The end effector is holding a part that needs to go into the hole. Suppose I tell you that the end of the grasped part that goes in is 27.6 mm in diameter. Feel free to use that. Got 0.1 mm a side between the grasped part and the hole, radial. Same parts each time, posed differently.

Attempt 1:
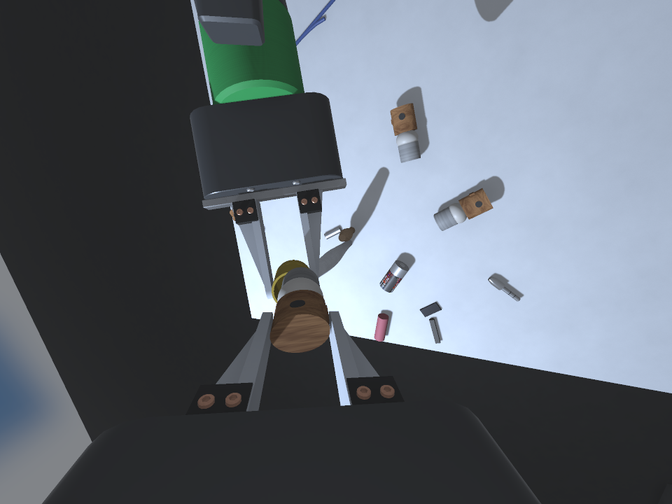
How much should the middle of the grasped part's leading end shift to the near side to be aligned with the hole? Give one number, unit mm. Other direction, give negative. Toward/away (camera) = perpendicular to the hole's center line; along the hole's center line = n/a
-6.2

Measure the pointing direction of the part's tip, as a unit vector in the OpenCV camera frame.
[-0.12, -0.25, 0.96]

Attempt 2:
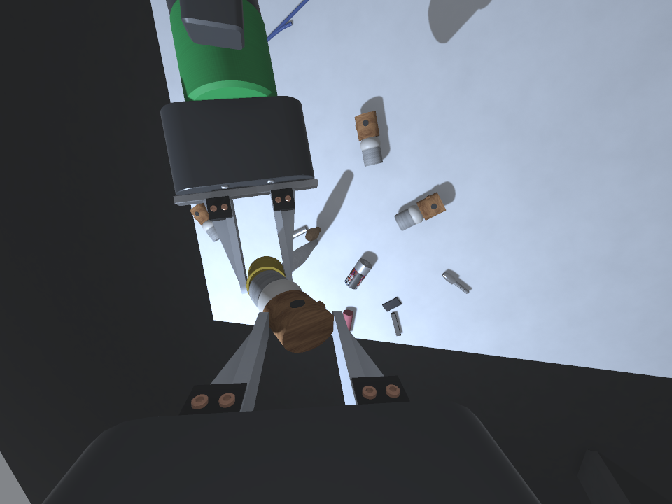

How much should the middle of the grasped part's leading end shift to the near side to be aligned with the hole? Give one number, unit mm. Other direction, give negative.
-4.5

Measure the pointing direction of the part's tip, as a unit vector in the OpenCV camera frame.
[-0.52, -0.22, 0.83]

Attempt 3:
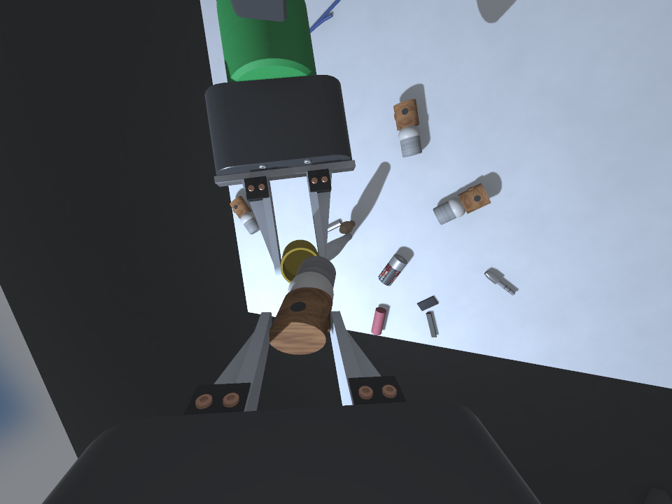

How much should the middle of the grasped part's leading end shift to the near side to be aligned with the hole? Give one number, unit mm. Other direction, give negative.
2.0

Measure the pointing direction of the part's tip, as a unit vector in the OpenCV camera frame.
[0.10, -0.43, 0.90]

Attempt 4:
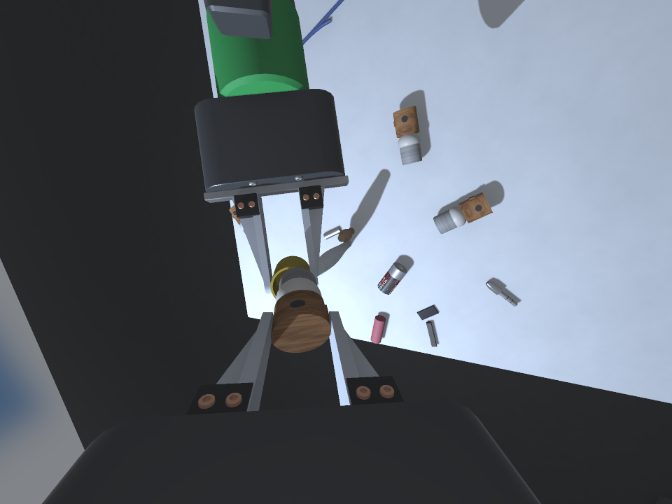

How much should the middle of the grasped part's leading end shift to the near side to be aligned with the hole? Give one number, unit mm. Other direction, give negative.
-2.5

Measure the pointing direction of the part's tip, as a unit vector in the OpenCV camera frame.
[-0.16, -0.25, 0.96]

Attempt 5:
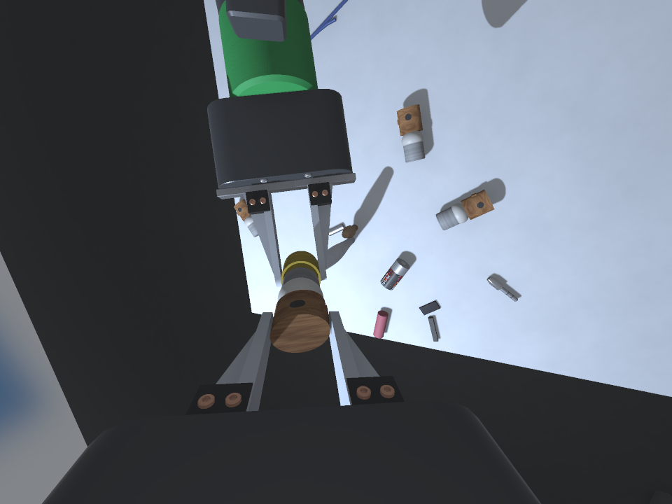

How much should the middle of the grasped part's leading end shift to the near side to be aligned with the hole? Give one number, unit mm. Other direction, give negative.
0.0

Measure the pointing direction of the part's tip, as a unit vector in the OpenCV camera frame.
[-0.12, -0.25, 0.96]

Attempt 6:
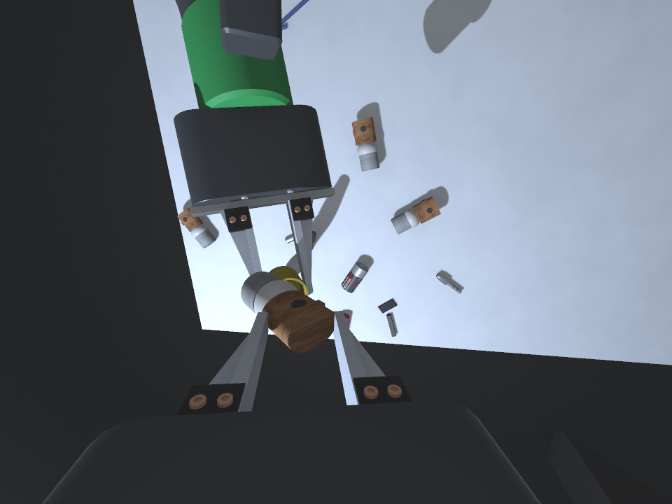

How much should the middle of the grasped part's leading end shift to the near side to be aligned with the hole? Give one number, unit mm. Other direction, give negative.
-17.2

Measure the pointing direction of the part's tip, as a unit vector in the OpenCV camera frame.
[-0.62, -0.20, 0.76]

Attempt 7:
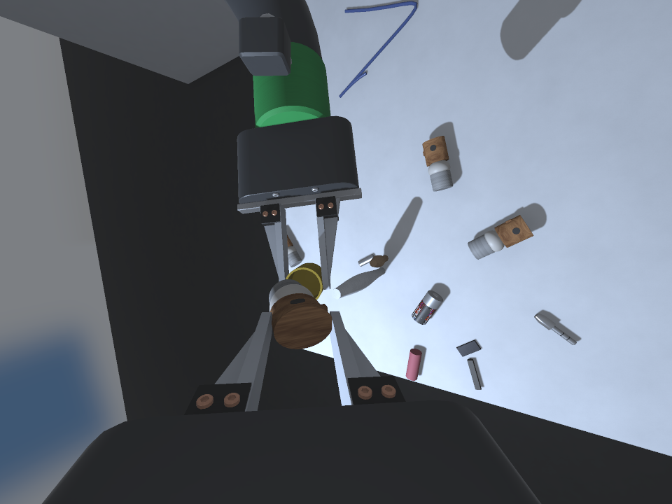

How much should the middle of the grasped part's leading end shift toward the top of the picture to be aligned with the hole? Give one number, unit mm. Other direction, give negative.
4.7

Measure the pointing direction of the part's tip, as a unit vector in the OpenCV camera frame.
[-0.29, -0.07, 0.95]

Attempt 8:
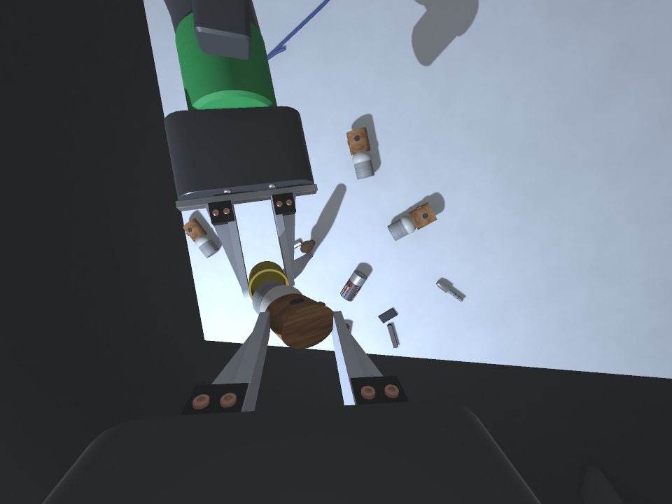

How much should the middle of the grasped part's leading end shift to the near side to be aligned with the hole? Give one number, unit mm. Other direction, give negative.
3.7

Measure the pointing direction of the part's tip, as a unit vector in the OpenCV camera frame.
[-0.49, -0.05, 0.87]
